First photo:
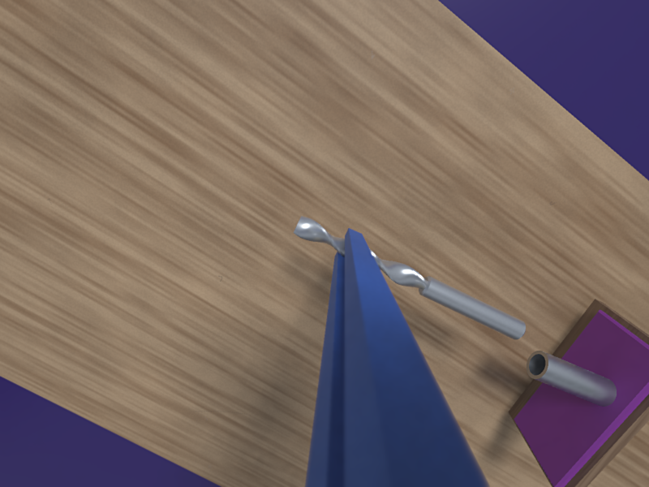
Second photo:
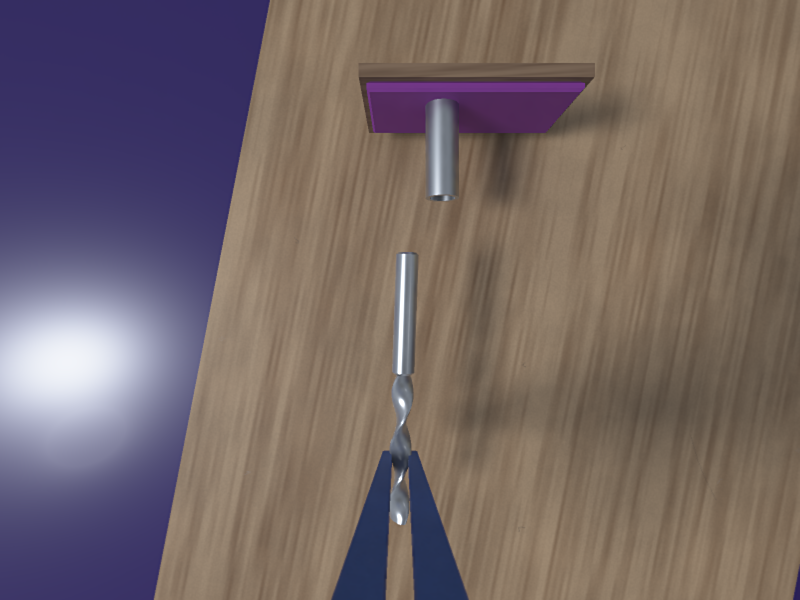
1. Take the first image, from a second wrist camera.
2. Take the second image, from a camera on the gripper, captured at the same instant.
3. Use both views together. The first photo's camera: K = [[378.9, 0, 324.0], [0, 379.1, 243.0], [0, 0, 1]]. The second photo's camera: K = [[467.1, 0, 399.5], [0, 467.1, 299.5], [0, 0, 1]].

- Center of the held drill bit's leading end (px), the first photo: (519,330)
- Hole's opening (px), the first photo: (537,364)
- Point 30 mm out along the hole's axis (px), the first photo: (471,337)
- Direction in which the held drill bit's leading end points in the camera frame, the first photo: [0.90, 0.43, 0.10]
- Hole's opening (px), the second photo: (442,198)
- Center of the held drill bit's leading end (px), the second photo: (407,252)
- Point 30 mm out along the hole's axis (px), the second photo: (442,286)
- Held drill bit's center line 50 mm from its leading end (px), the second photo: (402,403)
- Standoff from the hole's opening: 19 mm
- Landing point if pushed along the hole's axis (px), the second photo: (407,194)
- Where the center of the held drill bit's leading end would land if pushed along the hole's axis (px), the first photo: (563,349)
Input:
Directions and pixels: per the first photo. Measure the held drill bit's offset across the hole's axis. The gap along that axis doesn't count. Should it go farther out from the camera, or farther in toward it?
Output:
Farther out from the camera, 10 mm.
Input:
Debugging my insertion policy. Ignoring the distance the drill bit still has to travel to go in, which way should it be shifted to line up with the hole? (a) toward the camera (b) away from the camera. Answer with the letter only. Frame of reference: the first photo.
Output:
b
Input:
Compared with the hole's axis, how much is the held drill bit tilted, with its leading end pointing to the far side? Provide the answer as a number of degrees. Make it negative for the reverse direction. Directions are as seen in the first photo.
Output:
-1.0
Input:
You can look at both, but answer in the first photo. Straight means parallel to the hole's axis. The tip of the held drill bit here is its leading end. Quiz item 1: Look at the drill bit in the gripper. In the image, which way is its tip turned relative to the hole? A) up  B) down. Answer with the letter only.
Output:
B
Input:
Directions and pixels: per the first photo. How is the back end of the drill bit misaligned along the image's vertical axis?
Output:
Tilted up
